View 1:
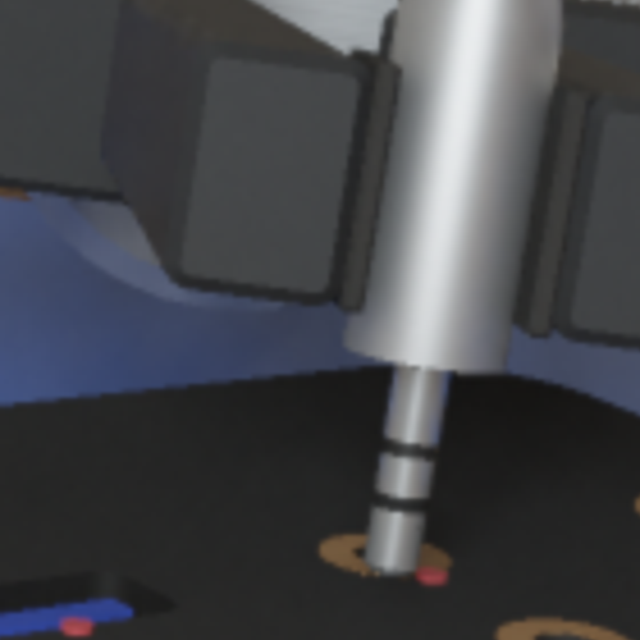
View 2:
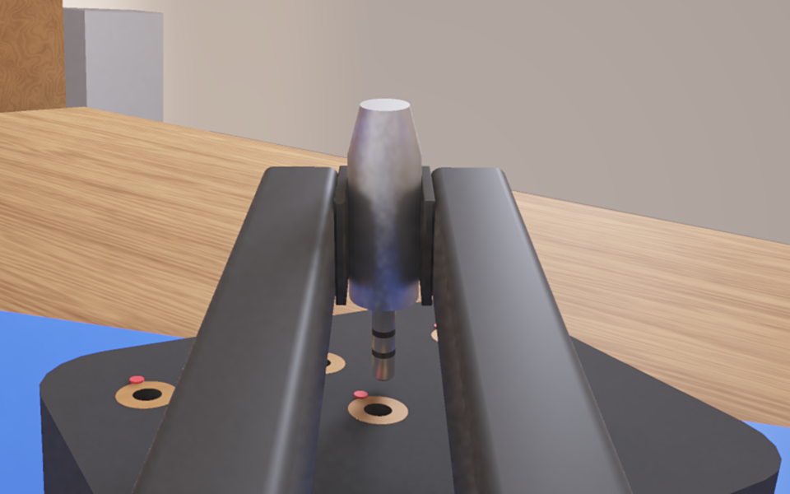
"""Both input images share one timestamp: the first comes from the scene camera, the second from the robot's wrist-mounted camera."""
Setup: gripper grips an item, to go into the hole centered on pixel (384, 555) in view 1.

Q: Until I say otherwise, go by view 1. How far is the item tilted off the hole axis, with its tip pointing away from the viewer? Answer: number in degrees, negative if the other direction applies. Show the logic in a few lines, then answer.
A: If it were straight, the item would be seen about 72° from end-on
It's seen about 80° from end-on
Its top leans 80 - 72 = 8° away from the viewer, so its tip points toward the viewer
=> -8

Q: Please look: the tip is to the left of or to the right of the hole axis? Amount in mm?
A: Right, 0.5 mm

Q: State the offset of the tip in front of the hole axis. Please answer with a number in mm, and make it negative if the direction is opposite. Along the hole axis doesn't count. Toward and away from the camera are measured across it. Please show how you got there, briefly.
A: View 1: tip at (389, 572), hole at (384, 555)
View 2: tip at (383, 376), hole at (378, 410)
Let g be the gap along the axis, d the offset away from view 1's camera, and s the offset to the right in view 1
s ≈ 0.5 mm
In view 1 it looks -1.0 mm out along the axis: 0.95 g + 0.3 d = -1.0
In view 2 it looks 5.1 mm out along the axis: 0.89 g - 0.45 d + 0.05 s = 5.1
Solving: g = 1.5 mm, d = -8.2 mm
=> 8.2
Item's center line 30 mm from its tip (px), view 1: (466, 104)
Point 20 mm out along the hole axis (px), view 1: (418, 261)
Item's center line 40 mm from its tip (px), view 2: (384, 123)
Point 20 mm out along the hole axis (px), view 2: (387, 279)
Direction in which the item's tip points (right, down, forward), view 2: [-0.01, 0.92, 0.39]
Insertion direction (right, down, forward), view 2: [-0.07, 0.96, 0.27]
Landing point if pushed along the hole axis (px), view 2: (382, 385)
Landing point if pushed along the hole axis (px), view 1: (386, 594)
